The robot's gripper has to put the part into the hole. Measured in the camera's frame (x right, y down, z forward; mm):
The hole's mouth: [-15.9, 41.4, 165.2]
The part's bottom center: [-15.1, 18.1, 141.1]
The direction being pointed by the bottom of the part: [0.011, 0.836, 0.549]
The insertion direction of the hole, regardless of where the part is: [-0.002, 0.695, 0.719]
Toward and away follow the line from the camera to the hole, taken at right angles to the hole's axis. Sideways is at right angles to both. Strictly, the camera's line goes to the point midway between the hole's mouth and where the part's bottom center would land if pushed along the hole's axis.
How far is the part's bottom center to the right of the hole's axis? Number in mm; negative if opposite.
0.7

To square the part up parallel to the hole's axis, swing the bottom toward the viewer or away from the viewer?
away

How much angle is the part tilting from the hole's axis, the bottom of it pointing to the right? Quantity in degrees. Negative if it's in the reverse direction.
-1.5

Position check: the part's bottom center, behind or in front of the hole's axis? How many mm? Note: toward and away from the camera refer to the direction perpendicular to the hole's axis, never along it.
0.2 mm in front
